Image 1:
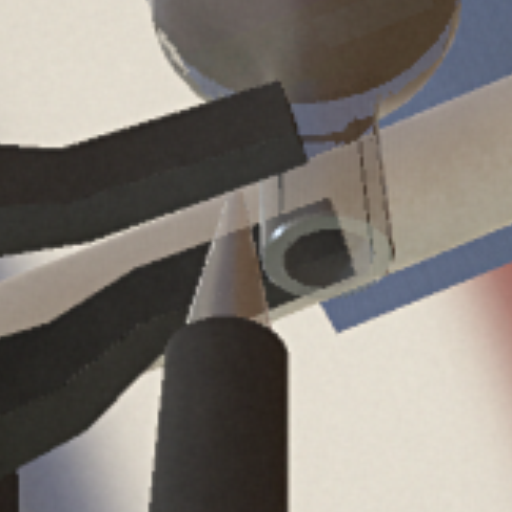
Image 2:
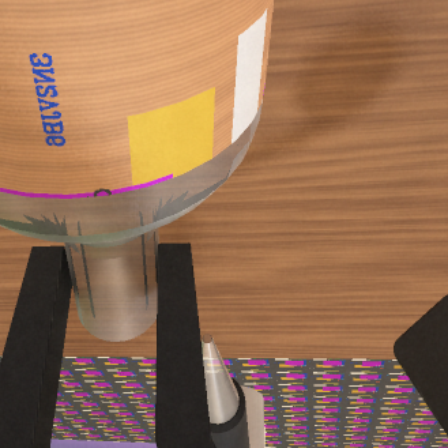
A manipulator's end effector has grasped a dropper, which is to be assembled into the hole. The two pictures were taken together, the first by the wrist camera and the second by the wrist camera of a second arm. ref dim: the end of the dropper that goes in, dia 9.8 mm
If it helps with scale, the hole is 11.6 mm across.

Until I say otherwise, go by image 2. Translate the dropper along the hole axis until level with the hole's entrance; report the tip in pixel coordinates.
(207, 331)

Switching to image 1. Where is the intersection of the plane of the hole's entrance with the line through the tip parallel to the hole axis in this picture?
(235, 181)

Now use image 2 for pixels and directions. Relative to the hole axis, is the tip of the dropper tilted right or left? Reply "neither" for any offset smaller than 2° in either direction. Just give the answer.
Left

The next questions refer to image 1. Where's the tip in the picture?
(235, 197)

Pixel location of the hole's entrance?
(328, 259)

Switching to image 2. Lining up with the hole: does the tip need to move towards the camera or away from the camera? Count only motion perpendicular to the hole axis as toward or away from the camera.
Away

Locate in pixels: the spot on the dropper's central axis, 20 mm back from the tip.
(215, 390)

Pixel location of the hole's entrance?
(119, 302)

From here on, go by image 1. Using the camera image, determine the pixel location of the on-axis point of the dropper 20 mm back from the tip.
(229, 323)

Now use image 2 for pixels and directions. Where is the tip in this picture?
(207, 338)

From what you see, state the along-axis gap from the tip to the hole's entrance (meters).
0.0026

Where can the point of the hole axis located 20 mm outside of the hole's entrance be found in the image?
(125, 354)

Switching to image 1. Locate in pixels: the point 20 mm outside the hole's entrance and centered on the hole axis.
(338, 389)

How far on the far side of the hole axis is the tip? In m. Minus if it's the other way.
-0.0151

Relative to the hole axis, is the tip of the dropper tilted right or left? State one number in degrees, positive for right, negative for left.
2
